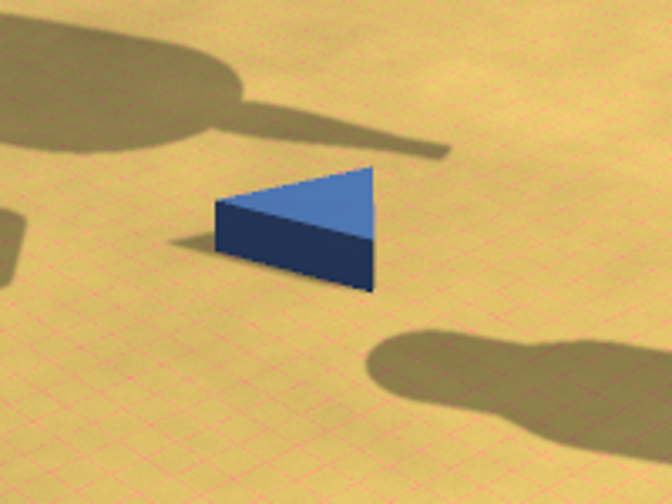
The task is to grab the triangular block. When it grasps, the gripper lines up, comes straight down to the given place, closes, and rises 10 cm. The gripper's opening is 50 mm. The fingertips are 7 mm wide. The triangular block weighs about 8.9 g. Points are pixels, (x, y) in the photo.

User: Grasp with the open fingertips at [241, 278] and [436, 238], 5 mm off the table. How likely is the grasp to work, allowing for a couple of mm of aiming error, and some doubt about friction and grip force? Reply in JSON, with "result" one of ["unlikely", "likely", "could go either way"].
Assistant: {"result": "could go either way"}
